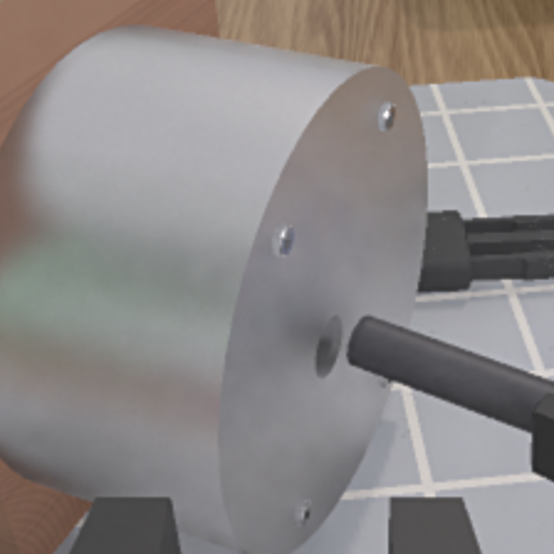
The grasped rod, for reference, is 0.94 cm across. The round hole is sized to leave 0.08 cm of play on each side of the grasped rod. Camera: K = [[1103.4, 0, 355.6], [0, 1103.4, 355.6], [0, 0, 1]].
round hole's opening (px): (329, 347)
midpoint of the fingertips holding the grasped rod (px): (553, 406)
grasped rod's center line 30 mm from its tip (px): (517, 398)
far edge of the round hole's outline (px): (339, 350)
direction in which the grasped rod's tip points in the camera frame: [-0.86, -0.32, 0.39]
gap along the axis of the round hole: 2 mm
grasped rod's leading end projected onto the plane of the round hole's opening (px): (349, 337)
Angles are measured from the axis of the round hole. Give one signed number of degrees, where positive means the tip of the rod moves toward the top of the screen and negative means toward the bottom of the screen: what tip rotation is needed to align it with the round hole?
-5
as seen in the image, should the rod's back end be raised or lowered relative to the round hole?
it should be raised.
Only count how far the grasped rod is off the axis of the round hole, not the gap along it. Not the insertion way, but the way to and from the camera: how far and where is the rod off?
9 mm too far from the camera
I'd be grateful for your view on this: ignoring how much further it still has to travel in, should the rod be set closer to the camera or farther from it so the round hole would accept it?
closer
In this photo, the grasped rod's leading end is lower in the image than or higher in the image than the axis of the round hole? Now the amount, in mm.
higher, 3 mm
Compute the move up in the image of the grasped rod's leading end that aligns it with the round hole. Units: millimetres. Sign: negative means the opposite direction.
-3
